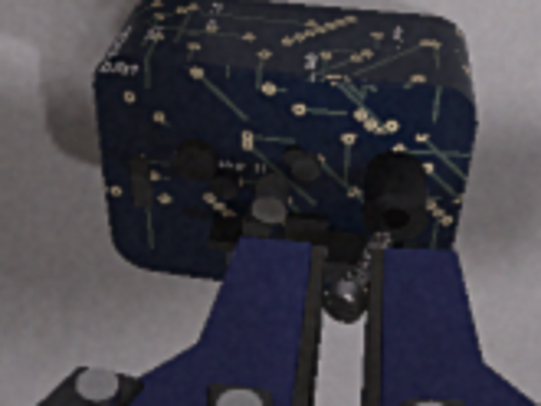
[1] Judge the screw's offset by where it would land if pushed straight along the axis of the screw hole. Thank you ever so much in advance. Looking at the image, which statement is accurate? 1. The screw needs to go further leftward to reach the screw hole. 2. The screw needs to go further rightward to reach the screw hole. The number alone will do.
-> 2

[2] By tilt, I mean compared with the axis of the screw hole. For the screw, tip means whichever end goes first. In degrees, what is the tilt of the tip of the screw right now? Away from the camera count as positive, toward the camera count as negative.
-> +5°

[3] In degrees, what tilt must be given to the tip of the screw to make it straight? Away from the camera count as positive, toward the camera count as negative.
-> -5°

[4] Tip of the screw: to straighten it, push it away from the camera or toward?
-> Toward

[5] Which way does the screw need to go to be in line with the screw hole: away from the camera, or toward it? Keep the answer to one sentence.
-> It needs to go toward the camera.

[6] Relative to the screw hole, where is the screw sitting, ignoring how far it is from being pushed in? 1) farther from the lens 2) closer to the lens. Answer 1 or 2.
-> 1

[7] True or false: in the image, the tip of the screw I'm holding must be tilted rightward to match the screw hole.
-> False

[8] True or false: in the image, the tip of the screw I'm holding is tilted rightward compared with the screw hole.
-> True
